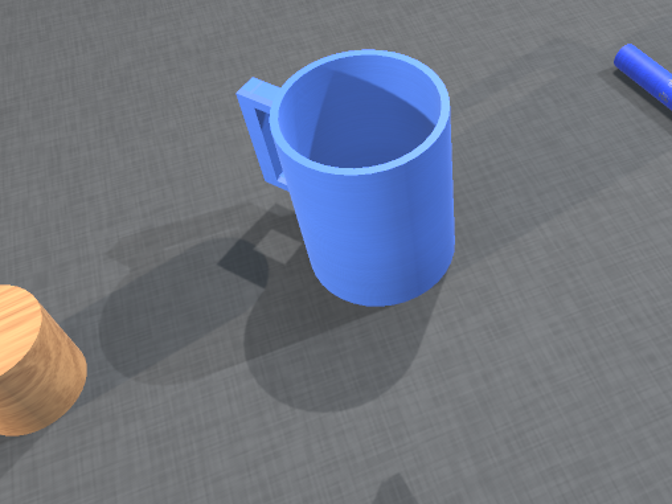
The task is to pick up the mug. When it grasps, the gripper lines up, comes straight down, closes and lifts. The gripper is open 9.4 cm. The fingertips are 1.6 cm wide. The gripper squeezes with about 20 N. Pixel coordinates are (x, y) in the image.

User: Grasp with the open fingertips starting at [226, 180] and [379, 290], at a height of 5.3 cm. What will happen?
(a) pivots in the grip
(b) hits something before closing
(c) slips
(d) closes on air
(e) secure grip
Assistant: c
